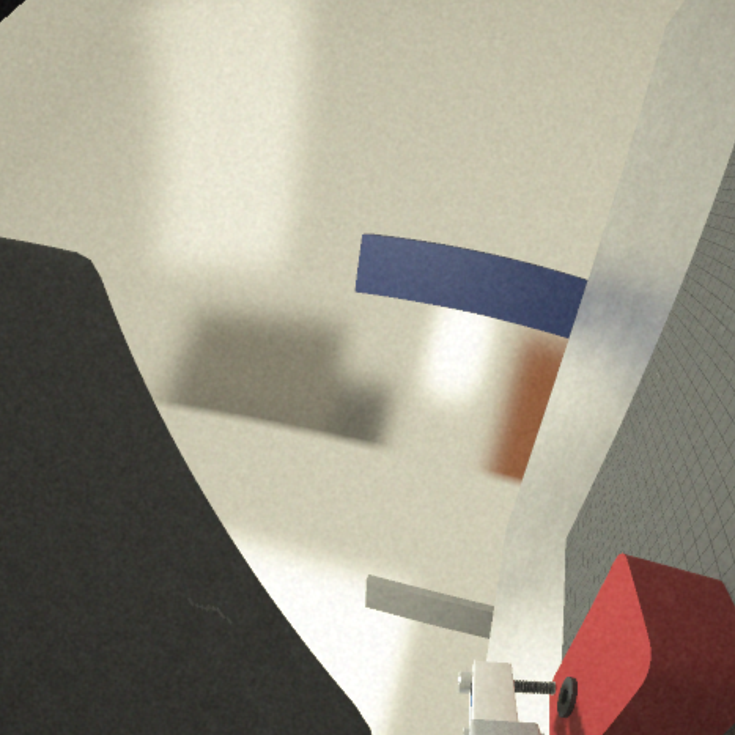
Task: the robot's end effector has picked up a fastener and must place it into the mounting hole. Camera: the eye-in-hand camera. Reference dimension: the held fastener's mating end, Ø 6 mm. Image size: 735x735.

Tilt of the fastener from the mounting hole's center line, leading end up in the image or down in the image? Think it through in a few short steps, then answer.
Leading end at [554, 688]
30 mm back along its center line: [483, 684]
If it were straight, that would be at [485, 674]
The difference has a component of 10.2 px down in the image
At about 2.41 px/mm, that's 10.2 / 2.41 = 4.2 mm
Its rear end leans asin(4.2 / 30) = 8° that way, so its leading end points up in the image
So: up
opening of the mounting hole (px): [564, 696]
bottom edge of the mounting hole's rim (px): [562, 705]
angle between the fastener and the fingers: 90°
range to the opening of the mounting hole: 18.5 cm
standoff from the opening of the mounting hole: 3.7 mm
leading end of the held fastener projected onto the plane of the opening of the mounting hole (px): [562, 689]
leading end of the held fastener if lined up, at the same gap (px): [556, 695]
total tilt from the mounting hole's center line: 9°
